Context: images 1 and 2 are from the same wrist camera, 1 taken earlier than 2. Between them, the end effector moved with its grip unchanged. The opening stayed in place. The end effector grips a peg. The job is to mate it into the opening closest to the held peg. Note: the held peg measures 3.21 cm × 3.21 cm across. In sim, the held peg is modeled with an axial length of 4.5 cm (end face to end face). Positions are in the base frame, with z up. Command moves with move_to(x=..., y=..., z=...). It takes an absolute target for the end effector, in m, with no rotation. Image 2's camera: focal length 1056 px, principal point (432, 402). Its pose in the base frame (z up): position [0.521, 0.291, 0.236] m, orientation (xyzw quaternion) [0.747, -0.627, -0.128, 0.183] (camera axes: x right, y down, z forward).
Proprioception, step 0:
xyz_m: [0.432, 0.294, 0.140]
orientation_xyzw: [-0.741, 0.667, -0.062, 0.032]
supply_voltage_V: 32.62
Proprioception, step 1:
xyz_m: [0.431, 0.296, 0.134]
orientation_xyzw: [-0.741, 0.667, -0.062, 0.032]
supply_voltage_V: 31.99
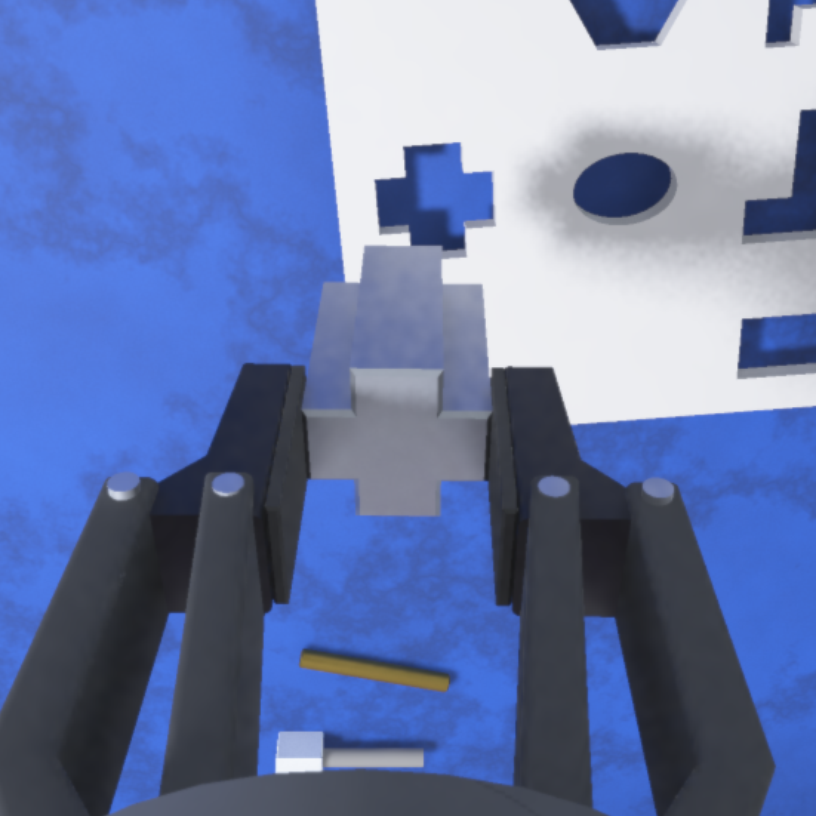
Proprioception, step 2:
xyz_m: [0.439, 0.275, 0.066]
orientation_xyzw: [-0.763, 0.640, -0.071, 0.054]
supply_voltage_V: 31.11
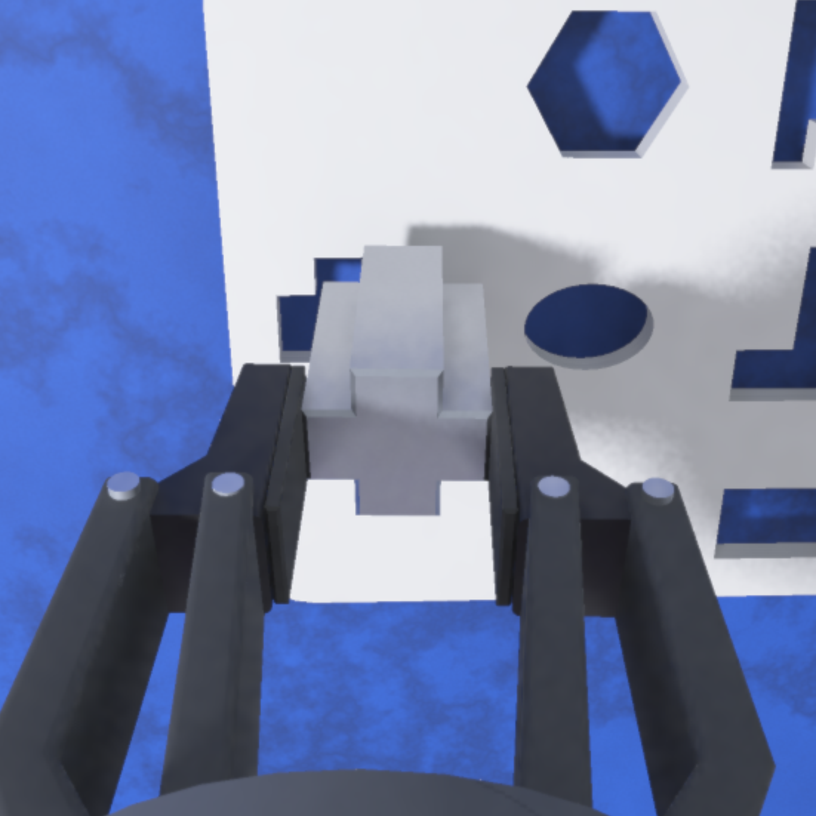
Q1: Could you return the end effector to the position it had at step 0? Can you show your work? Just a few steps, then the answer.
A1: Now at [0.439, 0.275, 0.066]
Move by [-0.007, 0.019, 0.074]
x: 0.439 - 0.007 = 0.432
y: 0.275 + 0.019 = 0.294
z: 0.066 + 0.074 = 0.140
So: move_to(x=0.432, y=0.294, z=0.140)
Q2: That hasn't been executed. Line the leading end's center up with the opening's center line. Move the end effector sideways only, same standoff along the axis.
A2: move_to(x=0.430, y=0.284, z=0.066)
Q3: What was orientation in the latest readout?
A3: [-0.763, 0.640, -0.071, 0.054]
